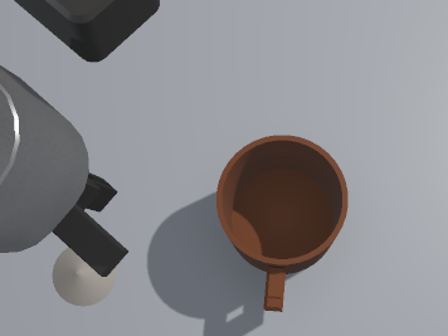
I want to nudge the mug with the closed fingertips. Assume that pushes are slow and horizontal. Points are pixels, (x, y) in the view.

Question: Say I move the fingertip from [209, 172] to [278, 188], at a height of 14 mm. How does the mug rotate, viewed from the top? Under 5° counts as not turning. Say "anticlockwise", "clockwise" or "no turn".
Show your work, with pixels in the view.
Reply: In the view, it goes mostly right.
The center of mass is at [281, 220].
The push's line passes above the center of mass.
Pushing right, above the center of mass, turns it clockwise.
Answer: clockwise
